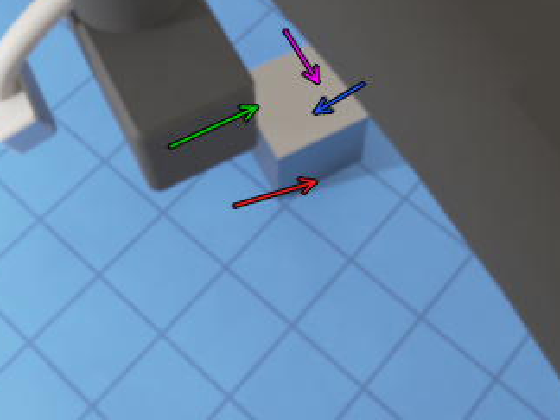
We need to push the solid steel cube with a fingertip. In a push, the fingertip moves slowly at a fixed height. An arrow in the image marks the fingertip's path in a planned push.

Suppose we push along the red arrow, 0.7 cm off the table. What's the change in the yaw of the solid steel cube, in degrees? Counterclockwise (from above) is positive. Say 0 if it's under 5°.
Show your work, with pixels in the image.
The push goes from [234, 205] to [314, 182].
In the image, it goes mostly right.
The center of mass is at [298, 121]. Projected to the push's height, it's at [298, 138].
The push's line passes below the center of mass.
Pushing right, below the center of mass, turns it counterclockwise.
Answer: 20
